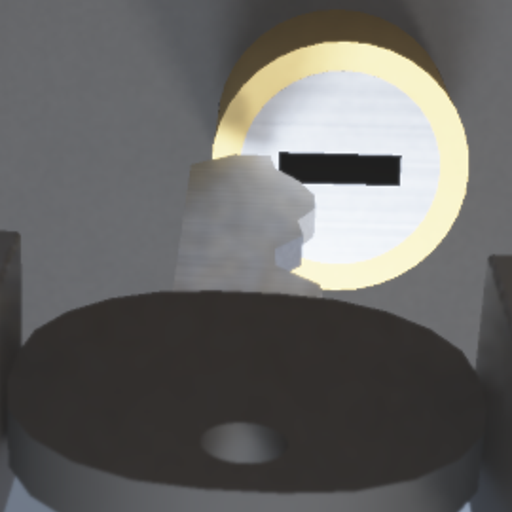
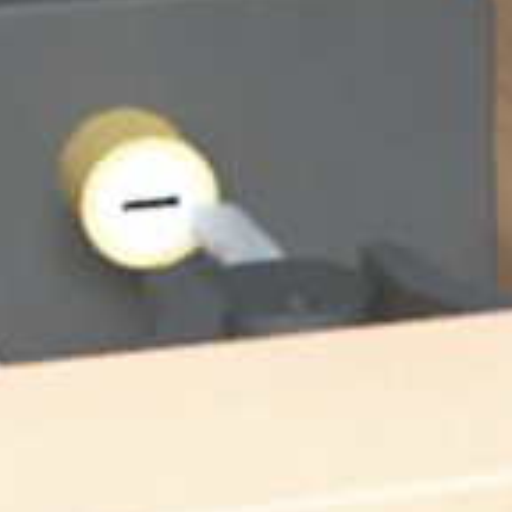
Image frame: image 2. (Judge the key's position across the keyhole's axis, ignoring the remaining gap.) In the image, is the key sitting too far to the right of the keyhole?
Yes

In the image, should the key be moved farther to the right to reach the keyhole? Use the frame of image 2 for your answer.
No

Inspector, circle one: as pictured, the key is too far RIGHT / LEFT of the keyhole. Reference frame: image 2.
Right

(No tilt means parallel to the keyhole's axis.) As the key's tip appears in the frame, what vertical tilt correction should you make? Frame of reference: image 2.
Tip tilted up

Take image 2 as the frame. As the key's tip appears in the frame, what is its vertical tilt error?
Tip tilted down

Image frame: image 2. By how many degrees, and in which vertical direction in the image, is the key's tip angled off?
3° down
